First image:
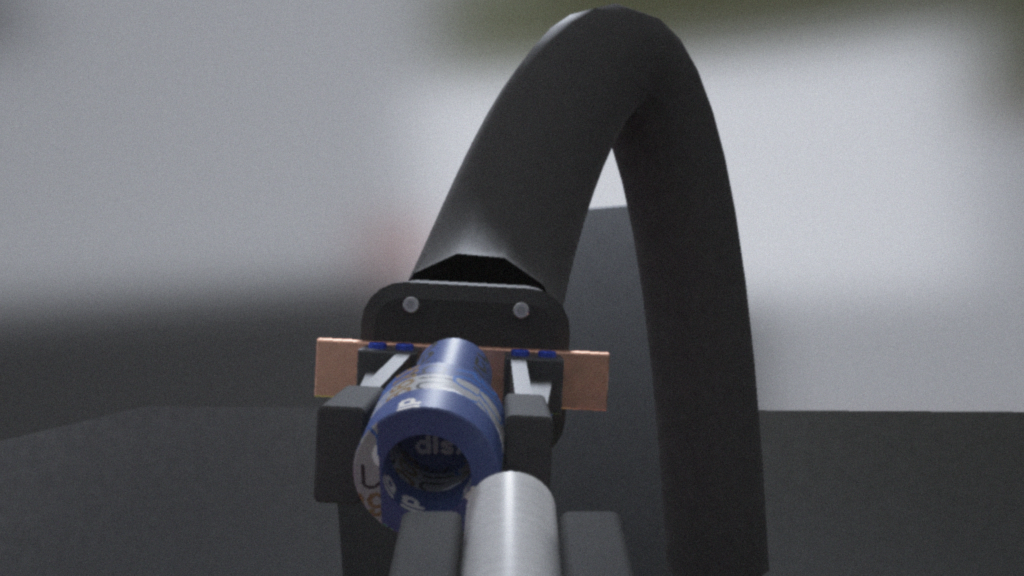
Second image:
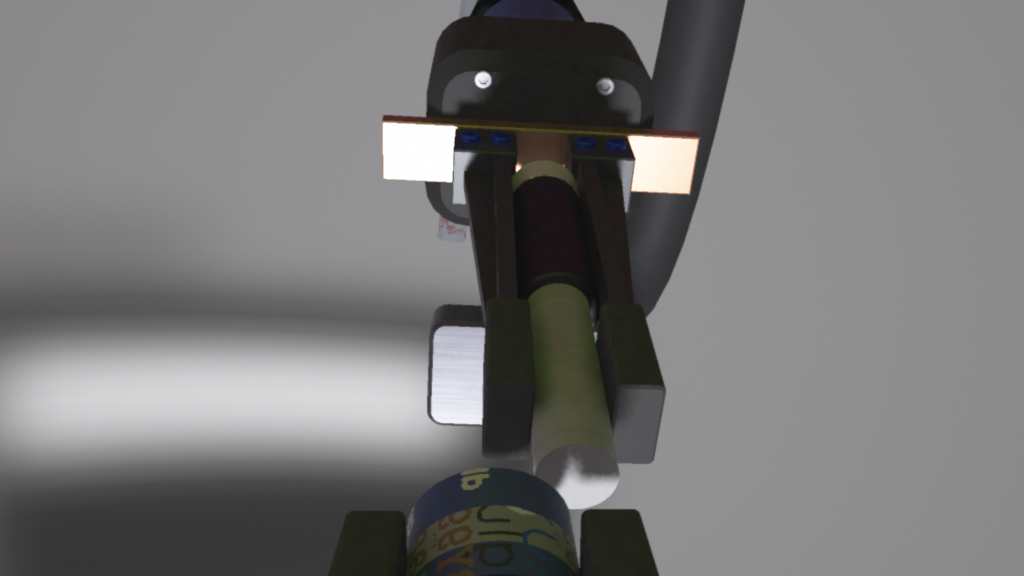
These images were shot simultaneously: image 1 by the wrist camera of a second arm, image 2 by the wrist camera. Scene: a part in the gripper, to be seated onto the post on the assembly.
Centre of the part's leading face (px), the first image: [426, 475]
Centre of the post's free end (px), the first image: [511, 512]
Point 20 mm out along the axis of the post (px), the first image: [511, 454]
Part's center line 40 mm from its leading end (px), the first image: [452, 380]
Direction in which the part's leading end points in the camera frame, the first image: [-0.04, 0.30, -0.95]
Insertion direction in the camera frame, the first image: [0.00, 0.27, -0.96]
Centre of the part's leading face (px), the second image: [489, 528]
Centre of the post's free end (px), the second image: [576, 477]
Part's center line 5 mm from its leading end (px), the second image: [491, 553]
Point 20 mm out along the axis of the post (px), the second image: [588, 573]
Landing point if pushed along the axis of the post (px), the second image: [490, 475]
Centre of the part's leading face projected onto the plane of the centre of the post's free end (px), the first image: [419, 510]
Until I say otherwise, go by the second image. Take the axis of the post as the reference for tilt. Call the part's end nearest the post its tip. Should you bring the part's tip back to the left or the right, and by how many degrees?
The right, 2°
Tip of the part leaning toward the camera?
Yes
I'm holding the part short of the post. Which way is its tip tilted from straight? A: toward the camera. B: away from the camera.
A
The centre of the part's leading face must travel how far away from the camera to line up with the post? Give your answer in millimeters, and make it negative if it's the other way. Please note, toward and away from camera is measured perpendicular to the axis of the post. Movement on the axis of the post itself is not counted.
1.3
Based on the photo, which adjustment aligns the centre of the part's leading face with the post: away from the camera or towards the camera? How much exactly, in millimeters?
Away, 1.3 mm
